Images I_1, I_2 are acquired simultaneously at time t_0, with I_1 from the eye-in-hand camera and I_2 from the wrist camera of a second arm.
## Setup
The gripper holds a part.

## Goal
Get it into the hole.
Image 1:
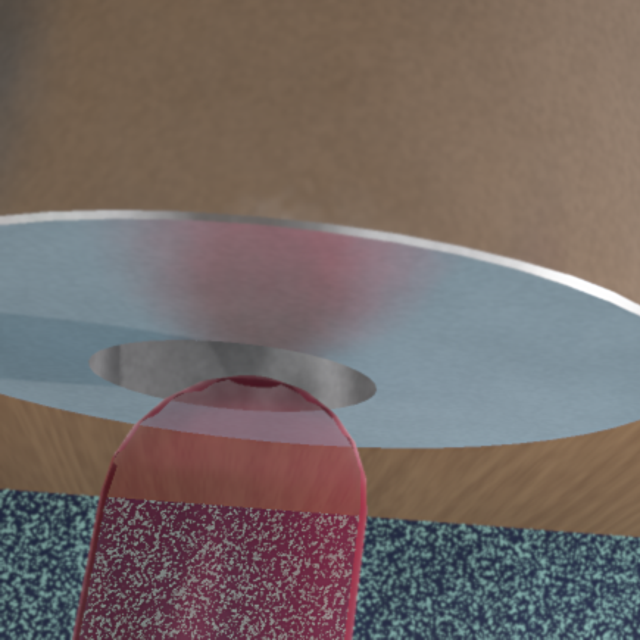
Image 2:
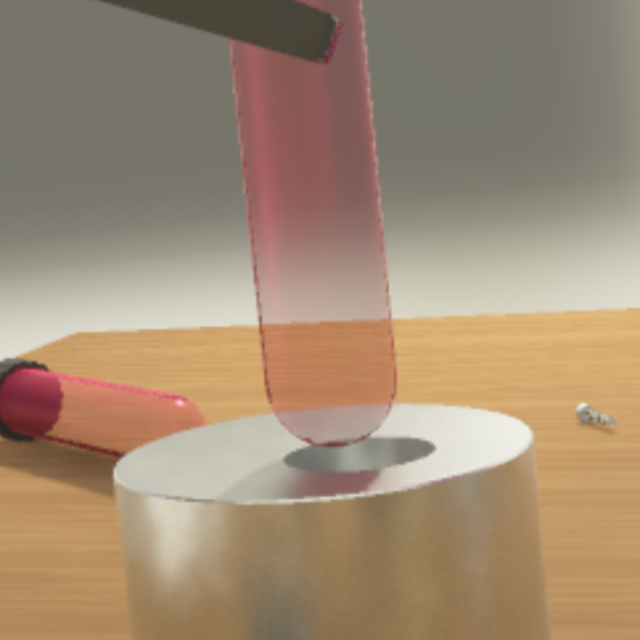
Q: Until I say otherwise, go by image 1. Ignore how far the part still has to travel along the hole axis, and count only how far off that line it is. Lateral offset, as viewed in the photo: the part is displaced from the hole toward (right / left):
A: Right
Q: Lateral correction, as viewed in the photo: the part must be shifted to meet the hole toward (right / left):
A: Left
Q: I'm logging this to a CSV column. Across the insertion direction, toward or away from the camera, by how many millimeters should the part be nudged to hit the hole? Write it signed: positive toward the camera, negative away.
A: -4.6
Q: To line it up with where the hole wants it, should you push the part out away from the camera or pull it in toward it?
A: Push out
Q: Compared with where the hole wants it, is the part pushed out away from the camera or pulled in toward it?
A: Pulled in
